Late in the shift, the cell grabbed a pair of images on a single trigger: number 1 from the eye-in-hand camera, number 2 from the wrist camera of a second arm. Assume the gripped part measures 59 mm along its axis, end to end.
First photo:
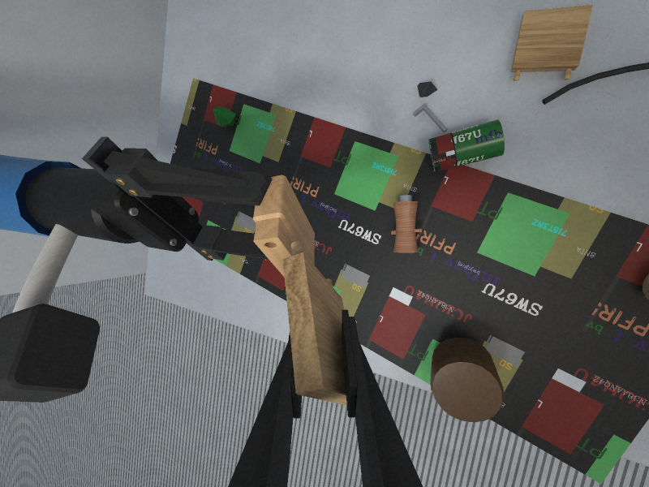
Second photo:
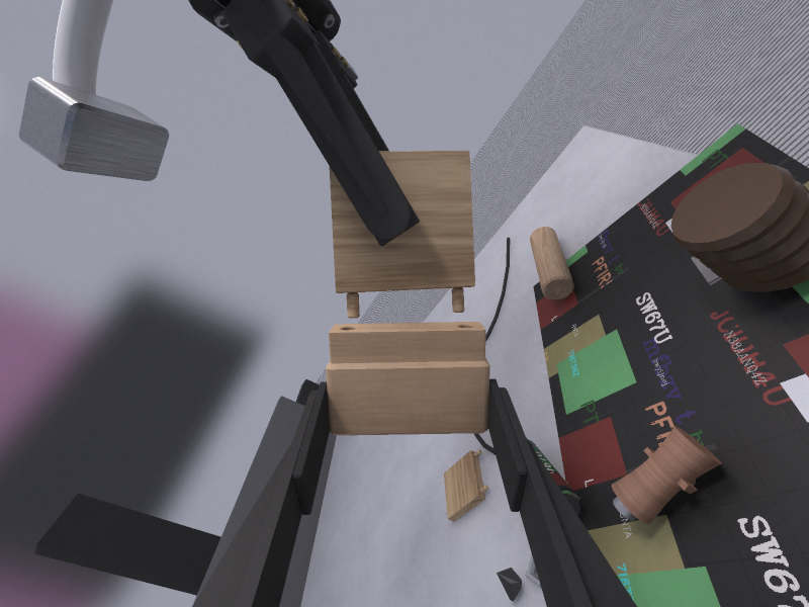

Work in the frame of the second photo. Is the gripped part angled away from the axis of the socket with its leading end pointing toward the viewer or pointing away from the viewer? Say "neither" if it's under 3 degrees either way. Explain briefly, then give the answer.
If it were straight, the gripped part would be seen about 77° from end-on
It's seen about 87° from end-on
Its tail end leans 87 - 77 = 10° away from the viewer, so its leading end points toward the viewer
=> Toward
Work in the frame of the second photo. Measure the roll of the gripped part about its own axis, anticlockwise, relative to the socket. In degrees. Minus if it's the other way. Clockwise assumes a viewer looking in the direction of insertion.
6
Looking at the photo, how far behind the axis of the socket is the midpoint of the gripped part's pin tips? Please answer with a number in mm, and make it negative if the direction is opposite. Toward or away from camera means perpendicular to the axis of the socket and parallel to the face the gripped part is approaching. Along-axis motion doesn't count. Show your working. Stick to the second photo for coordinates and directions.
The second photo: leading end at x=406, y=315, socket at x=407, y=326
The first photo: leading end at x=313, y=263, socket at x=286, y=265
Let g be the gap along the axis, d the offset away from the second photo's camera, and s the offset to the right in the second photo
s ≈ 0.0 mm
In the second photo it looks 4.3 mm out along the axis: 0.97 g + 0.25 d = 4.3
In the first photo it looks 12.8 mm across the axis (right is positive): 0.93 d + 0.38 s = 12.8
Solving: g = 0.9 mm, d = 13.8 mm
=> 13.8
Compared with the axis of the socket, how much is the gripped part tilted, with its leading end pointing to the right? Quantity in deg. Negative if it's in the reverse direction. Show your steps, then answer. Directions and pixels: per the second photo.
Leading end at x=406, y=315
50 mm back along its center line: x=400, y=178
If it were straight, that would be at x=404, y=173
The difference has a component of 4.1 px to the left
At about 2.82 px/mm, that's 4.1 / 2.82 = 1.5 mm
Its tail end leans asin(1.5 / 50) = 2° that way, so its leading end points to the right
=> 2
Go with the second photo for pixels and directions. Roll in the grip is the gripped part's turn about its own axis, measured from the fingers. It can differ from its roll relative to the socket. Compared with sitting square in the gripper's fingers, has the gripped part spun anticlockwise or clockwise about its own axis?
Anticlockwise
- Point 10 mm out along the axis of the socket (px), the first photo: x=285, y=284
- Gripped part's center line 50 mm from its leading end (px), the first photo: x=332, y=373
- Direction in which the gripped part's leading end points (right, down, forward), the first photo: [-0.17, -0.80, 0.58]
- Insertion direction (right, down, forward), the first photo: [-0.01, -0.85, 0.53]
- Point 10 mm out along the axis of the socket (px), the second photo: x=406, y=297
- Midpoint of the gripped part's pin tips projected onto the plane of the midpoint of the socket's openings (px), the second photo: x=406, y=317
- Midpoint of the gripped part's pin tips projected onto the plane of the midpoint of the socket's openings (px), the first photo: x=313, y=262
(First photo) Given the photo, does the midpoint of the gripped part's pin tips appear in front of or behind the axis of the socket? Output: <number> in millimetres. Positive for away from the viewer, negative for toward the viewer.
-4.6
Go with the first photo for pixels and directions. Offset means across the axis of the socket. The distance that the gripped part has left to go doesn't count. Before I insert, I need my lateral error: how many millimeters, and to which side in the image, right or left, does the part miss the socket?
13.0 mm, right
